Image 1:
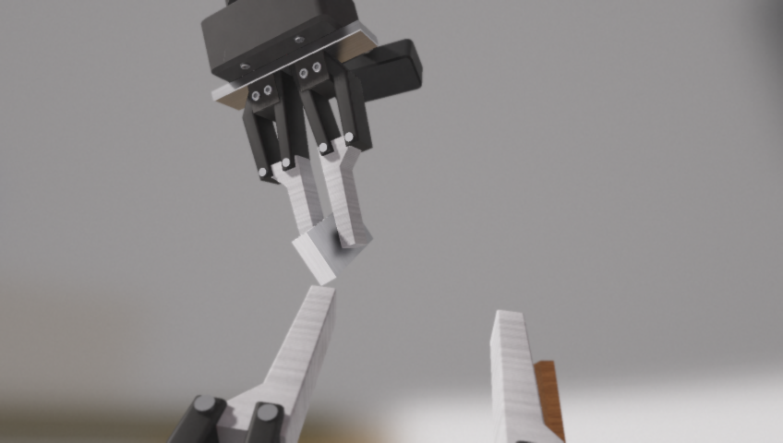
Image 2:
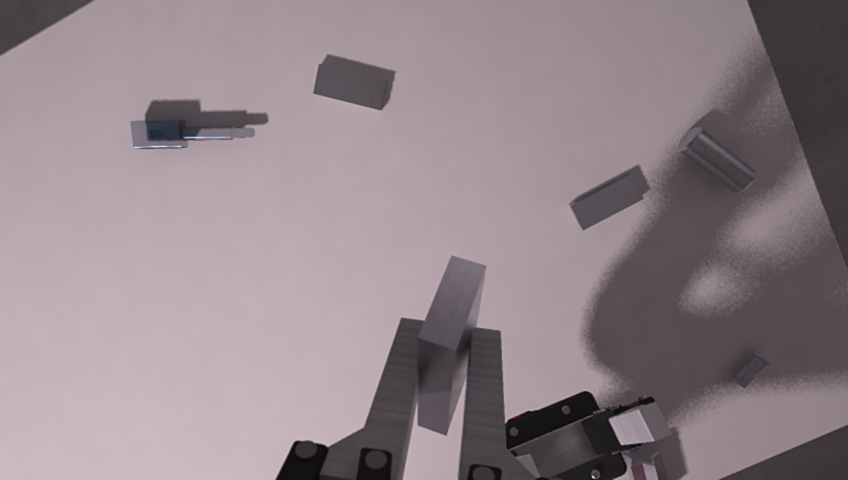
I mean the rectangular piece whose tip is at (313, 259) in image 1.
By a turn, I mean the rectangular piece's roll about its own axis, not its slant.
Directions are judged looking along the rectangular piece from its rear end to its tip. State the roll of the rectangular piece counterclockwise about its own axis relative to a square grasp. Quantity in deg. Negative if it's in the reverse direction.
-12
